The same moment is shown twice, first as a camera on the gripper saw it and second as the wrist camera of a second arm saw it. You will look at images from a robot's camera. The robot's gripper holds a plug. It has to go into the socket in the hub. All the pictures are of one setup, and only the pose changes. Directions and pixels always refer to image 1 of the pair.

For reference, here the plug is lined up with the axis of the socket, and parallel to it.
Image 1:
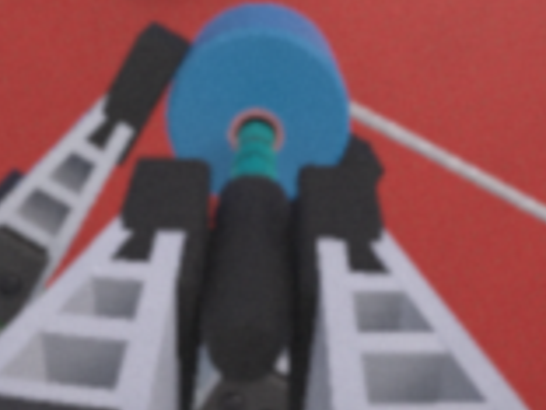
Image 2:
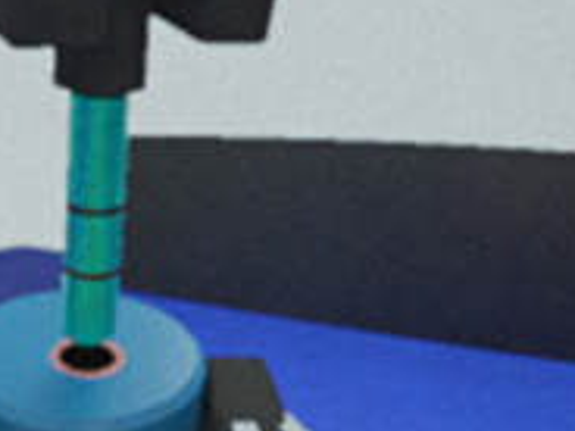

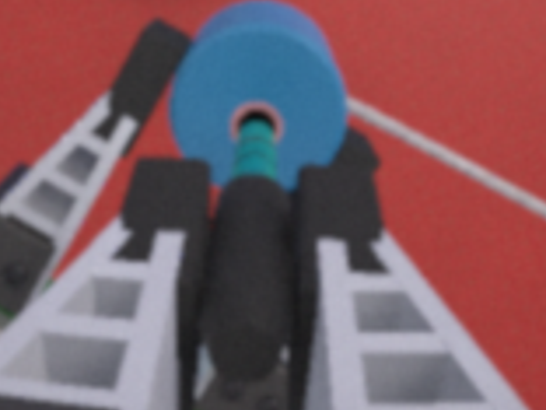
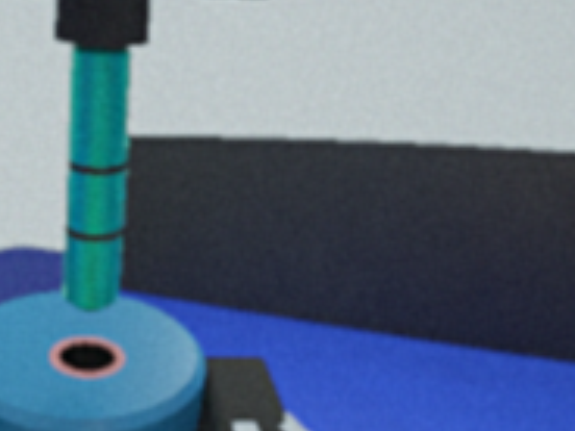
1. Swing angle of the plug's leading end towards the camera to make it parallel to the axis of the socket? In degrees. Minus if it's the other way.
0
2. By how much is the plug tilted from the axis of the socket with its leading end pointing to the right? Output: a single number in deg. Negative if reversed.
0
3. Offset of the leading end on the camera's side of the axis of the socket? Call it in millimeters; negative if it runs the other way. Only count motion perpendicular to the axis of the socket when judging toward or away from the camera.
0.1
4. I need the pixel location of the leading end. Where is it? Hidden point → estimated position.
(256, 139)
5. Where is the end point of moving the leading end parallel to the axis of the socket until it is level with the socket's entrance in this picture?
(256, 127)

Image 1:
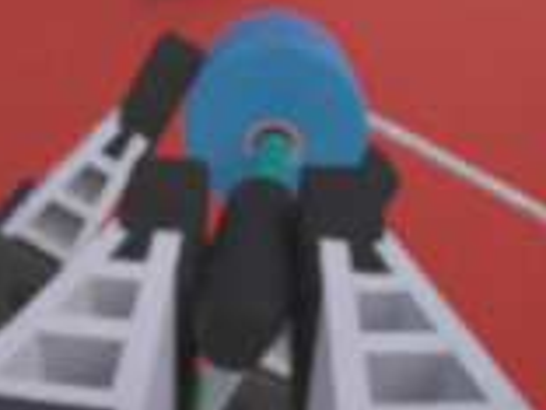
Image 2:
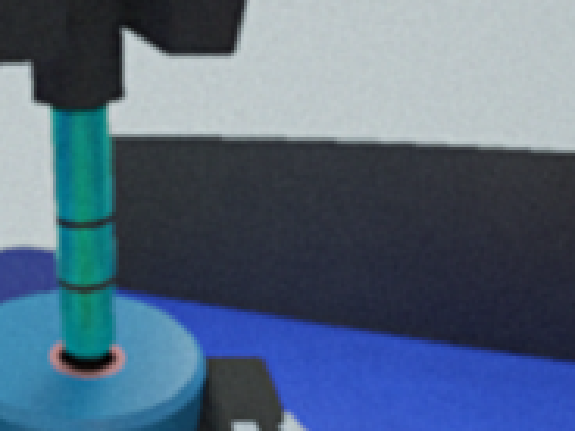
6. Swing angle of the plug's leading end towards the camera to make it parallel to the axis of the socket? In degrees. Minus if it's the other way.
3
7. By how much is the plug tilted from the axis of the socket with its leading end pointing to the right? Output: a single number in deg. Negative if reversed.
3
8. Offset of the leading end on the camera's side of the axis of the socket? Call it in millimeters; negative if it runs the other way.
-0.2
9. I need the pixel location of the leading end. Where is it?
(273, 150)
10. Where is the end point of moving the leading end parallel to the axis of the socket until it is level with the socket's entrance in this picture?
(273, 147)
